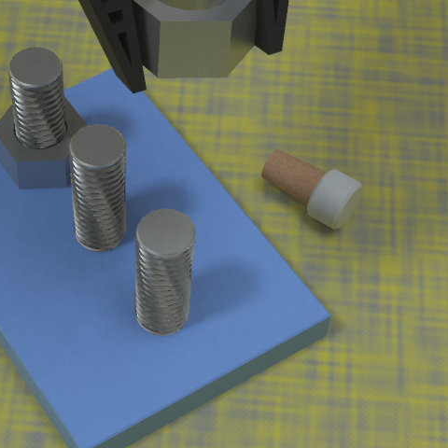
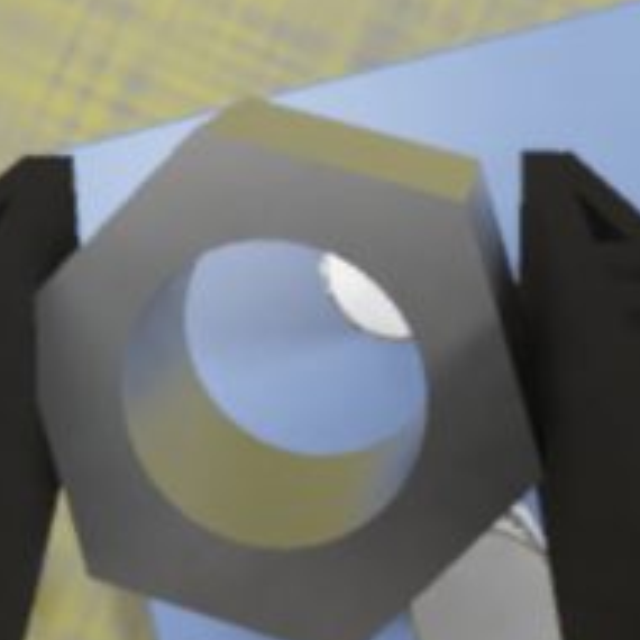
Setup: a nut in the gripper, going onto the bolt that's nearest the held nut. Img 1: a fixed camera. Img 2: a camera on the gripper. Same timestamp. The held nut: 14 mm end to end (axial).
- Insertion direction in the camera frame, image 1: [0.03, 0.50, 0.86]
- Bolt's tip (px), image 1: [165, 231]
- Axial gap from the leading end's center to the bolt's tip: 61.5 mm
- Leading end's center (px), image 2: [314, 323]
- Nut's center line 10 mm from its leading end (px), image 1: [190, 6]
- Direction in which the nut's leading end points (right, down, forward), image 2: [0.17, -0.04, 0.99]
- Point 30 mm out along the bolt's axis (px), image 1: [169, 157]
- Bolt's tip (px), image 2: [398, 263]
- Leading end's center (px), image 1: [187, 47]
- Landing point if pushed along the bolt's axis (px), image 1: [176, 214]
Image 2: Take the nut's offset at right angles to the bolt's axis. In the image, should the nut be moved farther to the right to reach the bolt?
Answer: Yes
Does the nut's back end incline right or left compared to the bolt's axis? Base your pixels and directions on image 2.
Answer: Left
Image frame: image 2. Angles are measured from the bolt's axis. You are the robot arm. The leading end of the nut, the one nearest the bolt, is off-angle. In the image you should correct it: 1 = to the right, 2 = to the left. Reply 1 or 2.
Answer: 2
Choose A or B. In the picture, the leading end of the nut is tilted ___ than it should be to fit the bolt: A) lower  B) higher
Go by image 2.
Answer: B
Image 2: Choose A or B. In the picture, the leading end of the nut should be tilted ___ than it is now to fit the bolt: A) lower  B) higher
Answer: A
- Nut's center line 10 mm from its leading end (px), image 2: [284, 373]
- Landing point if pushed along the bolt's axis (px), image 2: [354, 304]
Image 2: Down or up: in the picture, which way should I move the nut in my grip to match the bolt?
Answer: up
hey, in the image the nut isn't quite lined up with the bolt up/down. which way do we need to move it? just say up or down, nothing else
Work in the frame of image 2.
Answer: up
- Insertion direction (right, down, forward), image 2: [0.07, 0.20, 0.98]
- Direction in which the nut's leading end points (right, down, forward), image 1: [0.00, 0.71, 0.70]
